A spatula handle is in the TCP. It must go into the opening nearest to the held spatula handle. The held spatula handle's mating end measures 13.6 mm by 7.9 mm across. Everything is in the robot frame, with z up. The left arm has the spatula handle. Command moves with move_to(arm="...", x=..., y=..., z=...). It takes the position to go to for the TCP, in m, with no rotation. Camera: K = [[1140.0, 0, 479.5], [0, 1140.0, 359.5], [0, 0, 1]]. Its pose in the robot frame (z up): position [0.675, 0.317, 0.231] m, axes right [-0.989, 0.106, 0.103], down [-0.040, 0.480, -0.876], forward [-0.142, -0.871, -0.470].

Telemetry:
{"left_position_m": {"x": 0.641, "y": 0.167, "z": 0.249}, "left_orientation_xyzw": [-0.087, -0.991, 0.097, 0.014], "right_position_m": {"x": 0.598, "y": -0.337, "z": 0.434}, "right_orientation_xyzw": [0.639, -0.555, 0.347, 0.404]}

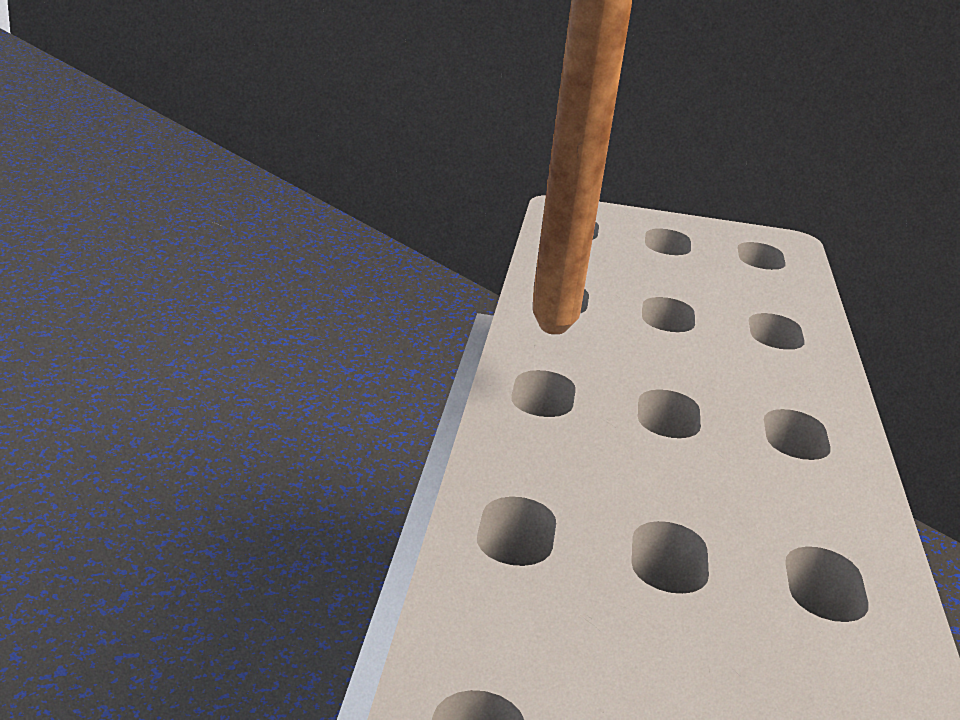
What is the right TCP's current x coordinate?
0.598 m
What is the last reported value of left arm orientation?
[-0.087, -0.991, 0.097, 0.014]
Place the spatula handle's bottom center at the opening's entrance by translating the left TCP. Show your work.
Now at {"x": 0.641, "y": 0.167, "z": 0.249}
Move by {"x": -0.001, "y": -0.003, "z": -0.016}
x: 0.641 - 0.001 = 0.640
y: 0.167 - 0.003 = 0.164
z: 0.249 - 0.016 = 0.233
=> move_to(arm="left", x=0.640, y=0.164, z=0.233)
